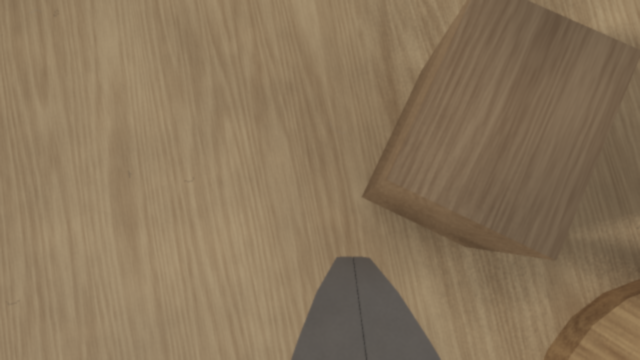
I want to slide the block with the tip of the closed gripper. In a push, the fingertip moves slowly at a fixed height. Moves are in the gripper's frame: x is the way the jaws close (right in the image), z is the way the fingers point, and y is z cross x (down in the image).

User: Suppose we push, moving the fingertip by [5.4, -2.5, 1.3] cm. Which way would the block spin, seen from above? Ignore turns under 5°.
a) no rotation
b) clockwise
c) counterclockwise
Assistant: c

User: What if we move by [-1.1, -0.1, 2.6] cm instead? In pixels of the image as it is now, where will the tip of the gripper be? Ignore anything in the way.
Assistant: [319, 223]

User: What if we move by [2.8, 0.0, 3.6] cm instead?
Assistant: [417, 216]
